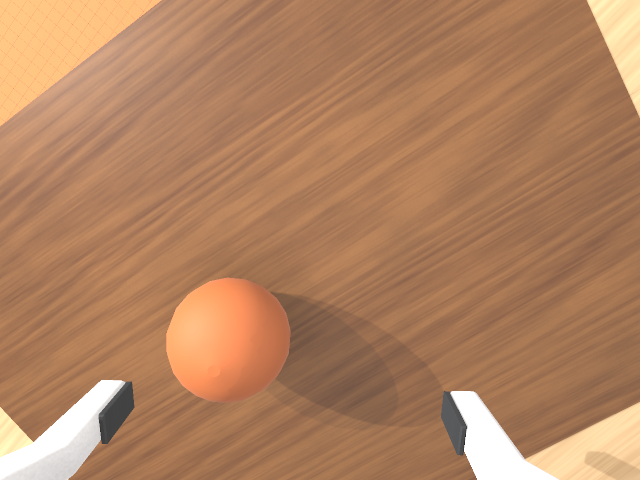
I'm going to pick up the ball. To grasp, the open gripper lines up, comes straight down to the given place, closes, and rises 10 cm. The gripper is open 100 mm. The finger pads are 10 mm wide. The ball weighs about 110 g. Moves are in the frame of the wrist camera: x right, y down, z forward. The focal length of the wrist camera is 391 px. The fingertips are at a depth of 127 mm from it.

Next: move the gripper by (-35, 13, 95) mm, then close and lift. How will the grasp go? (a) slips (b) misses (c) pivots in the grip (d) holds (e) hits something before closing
d
